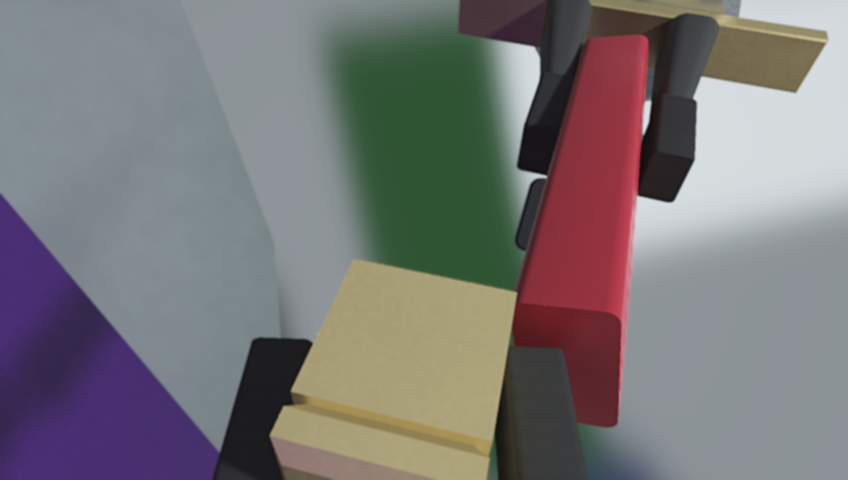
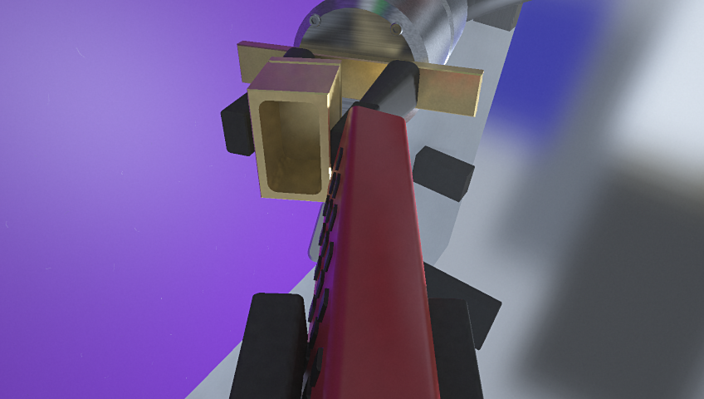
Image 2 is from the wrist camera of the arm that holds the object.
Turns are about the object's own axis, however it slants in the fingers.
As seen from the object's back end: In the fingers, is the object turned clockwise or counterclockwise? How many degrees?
clockwise, 14.1 deg
